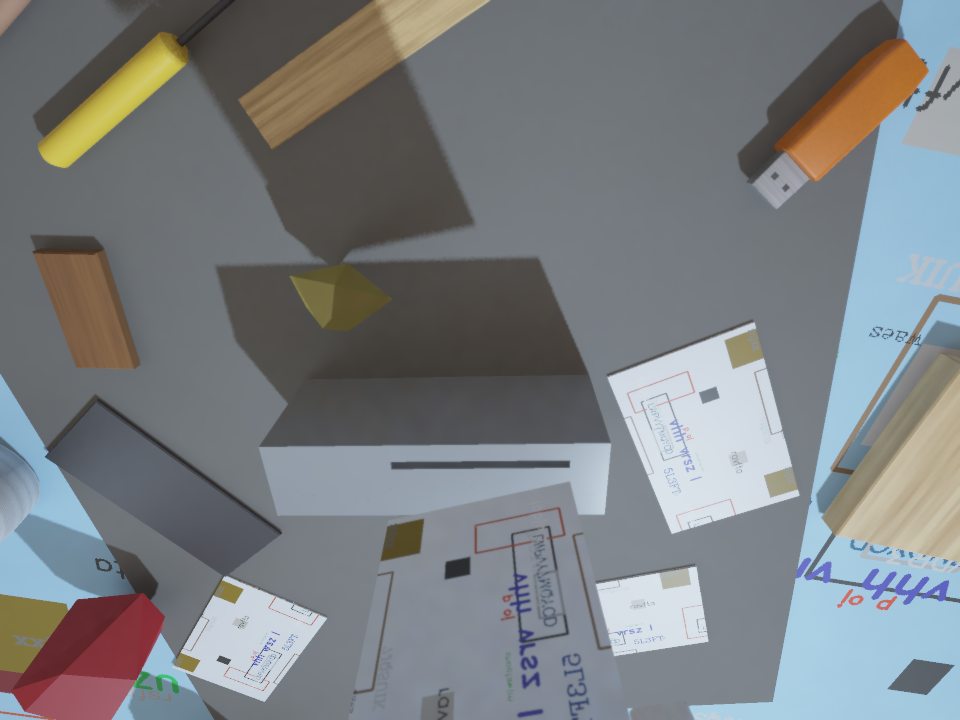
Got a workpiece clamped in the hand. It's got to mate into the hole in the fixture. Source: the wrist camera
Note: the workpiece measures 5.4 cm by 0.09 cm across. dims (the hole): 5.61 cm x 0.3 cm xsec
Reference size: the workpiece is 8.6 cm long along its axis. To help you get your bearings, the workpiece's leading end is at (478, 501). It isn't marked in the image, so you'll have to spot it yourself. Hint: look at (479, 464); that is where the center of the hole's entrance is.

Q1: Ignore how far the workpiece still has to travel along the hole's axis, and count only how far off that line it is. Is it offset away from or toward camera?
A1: Away
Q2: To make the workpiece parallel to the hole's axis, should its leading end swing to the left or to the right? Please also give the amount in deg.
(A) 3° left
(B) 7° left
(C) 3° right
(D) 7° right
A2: C
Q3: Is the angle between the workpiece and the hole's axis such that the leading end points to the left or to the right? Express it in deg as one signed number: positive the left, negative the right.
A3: 3
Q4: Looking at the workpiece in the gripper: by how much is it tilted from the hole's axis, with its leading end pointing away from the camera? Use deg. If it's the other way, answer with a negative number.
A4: 1
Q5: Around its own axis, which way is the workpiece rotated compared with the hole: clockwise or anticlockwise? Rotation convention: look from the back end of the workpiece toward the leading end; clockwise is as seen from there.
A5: Anticlockwise
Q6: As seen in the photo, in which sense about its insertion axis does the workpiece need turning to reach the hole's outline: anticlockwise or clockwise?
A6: clockwise
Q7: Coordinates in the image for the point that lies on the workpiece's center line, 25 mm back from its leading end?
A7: (478, 571)
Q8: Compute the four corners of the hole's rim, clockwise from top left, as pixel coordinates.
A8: (390, 461), (570, 460), (569, 467), (391, 469)
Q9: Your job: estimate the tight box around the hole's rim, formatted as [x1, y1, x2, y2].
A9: [390, 460, 570, 469]
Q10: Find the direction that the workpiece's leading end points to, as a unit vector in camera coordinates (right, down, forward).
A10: [-0.01, -0.44, 0.90]
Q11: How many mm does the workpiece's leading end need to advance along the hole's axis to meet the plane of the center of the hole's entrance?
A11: 14.8 mm
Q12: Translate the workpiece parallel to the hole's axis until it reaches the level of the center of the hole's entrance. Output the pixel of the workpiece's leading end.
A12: (479, 469)
